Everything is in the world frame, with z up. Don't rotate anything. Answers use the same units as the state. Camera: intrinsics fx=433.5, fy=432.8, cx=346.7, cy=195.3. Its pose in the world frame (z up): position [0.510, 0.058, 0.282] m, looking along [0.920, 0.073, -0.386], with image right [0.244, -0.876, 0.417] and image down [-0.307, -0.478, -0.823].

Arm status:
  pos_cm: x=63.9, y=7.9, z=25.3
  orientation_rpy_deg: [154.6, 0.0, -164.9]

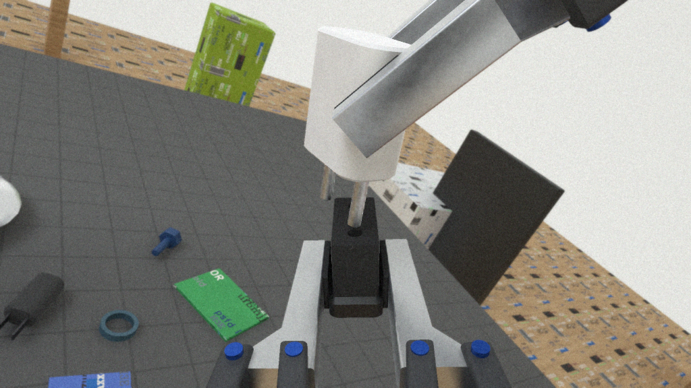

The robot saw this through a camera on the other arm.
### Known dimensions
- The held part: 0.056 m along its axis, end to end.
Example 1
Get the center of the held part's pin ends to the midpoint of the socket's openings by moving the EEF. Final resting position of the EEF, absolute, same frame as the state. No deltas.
x=64.1, y=7.3, z=25.3
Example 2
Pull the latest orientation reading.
[154.6, 0.0, -164.9]
